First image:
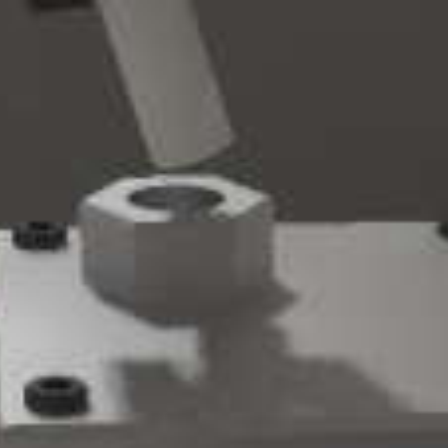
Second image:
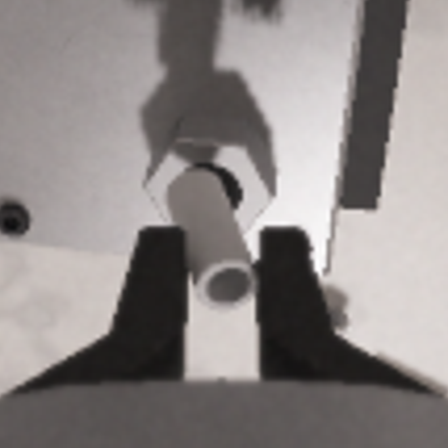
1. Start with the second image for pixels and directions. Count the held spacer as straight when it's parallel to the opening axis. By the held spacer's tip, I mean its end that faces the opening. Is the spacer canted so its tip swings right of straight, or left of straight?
Left
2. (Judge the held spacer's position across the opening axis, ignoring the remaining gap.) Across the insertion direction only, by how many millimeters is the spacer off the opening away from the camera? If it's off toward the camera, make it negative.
-2.5 mm
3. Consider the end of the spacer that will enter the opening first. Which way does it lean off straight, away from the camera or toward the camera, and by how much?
Away from the camera, 4°
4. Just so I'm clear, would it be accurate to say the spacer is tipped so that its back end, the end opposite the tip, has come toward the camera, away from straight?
Yes
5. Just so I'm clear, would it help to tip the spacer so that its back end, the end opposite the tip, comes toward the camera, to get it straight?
No
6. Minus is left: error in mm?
-1.7 mm
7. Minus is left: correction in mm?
1.7 mm
